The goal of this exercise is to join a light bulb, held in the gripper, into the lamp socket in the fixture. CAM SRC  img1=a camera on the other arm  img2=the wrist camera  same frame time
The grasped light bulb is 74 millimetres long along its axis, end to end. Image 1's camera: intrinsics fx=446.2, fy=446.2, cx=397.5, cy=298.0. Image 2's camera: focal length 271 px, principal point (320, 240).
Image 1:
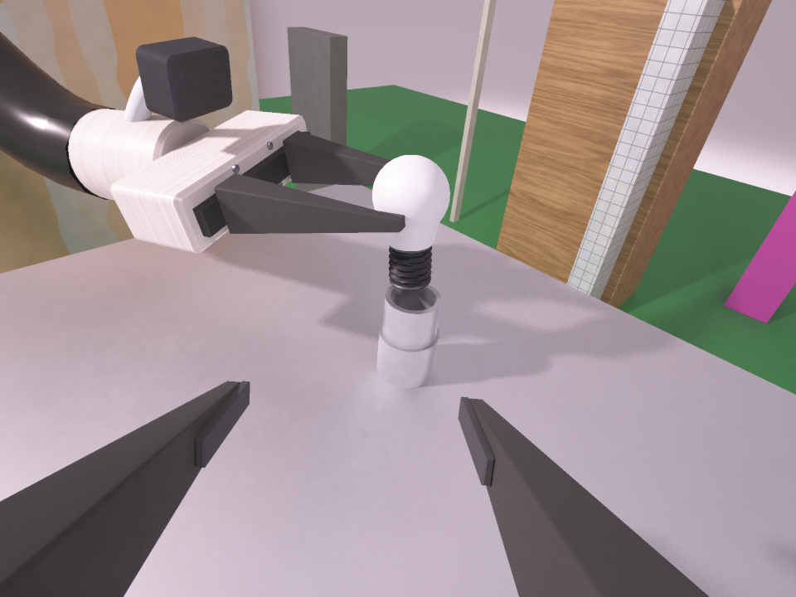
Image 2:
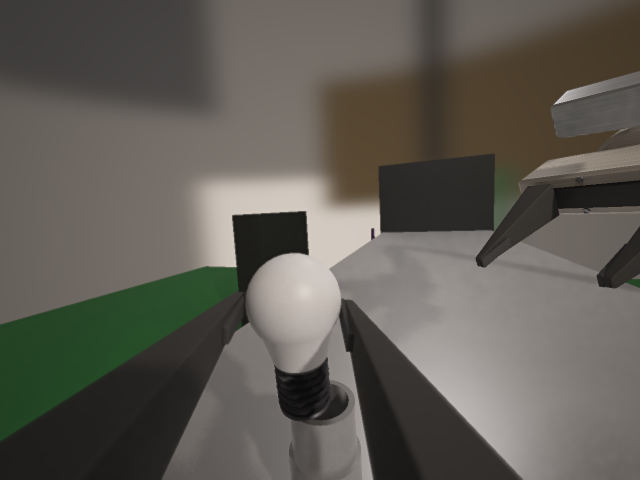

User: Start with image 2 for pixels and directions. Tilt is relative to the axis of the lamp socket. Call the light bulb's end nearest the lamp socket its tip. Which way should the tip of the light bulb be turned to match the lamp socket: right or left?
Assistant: Left
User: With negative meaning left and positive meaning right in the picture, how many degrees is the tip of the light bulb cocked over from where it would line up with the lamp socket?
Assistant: 2°
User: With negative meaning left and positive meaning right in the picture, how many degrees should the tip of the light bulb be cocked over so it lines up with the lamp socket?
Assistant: -2°
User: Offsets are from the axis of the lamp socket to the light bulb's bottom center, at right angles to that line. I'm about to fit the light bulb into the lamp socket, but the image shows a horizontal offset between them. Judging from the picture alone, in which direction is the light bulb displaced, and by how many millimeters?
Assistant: Left, 8.4 mm.
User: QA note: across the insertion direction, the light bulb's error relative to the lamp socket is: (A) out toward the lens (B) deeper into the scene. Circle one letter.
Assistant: A
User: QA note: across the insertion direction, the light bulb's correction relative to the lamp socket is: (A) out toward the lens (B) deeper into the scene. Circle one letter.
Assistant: B
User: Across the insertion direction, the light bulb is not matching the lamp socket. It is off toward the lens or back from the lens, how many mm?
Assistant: Toward the lens, 5.7 mm.
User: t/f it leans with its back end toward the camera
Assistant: true
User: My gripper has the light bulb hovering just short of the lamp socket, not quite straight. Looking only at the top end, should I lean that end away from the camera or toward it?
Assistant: Away from the camera.
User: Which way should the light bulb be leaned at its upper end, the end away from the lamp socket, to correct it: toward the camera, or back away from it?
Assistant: Back away from it
